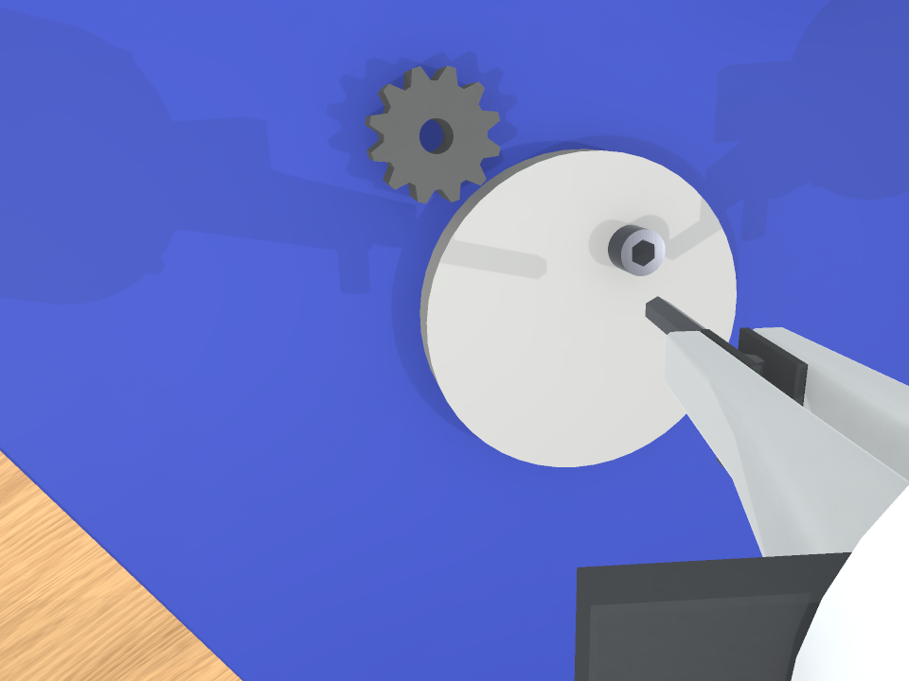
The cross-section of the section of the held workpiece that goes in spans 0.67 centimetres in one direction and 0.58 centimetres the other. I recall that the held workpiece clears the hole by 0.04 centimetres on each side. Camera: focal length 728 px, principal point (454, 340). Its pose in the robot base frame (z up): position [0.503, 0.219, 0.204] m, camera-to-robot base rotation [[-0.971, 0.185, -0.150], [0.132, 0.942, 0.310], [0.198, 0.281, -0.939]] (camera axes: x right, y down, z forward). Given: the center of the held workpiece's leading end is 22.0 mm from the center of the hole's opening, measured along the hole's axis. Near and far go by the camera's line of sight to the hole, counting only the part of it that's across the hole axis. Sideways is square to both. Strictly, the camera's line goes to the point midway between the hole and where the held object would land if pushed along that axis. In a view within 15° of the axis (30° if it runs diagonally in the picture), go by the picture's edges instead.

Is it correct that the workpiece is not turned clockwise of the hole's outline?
No
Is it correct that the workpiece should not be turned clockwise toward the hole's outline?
Yes
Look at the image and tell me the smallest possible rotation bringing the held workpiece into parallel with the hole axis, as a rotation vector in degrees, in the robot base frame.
[-1, -9, 0]
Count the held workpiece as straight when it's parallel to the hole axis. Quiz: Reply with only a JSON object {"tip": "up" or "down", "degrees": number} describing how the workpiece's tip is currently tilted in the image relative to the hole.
{"tip": "up", "degrees": 4}
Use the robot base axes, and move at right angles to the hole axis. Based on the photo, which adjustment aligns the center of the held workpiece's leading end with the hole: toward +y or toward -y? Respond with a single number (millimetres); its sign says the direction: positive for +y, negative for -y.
-9
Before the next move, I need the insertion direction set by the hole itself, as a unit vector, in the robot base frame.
[0.00, 0.00, -1.00]
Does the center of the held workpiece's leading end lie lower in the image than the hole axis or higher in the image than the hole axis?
lower
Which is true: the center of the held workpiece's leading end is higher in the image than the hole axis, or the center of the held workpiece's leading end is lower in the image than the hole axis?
lower
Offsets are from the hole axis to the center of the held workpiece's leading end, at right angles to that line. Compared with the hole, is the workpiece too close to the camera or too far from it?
Too close
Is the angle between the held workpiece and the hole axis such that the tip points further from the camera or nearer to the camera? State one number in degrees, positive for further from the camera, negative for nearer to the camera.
8
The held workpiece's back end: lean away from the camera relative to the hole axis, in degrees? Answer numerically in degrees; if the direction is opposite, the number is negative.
-8
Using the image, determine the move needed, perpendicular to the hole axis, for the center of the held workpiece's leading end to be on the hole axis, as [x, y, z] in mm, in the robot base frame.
[-7.4, -9.1, 0.0]
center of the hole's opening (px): (643, 252)
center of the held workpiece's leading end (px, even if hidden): (656, 309)
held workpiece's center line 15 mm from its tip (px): (677, 325)
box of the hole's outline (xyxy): [631, 239, 654, 265]
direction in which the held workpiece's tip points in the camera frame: [-0.05, -0.29, 0.96]
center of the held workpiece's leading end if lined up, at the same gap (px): (683, 268)
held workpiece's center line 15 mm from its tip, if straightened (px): (686, 324)
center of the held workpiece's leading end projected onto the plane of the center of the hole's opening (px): (619, 289)
